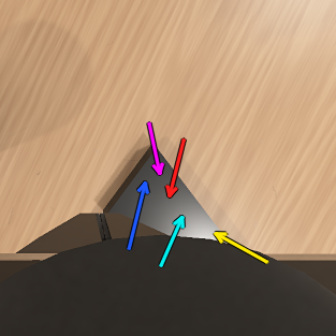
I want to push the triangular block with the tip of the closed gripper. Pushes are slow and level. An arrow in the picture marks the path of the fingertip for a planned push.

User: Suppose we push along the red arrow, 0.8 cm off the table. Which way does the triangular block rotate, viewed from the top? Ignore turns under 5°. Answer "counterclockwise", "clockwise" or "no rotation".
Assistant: counterclockwise
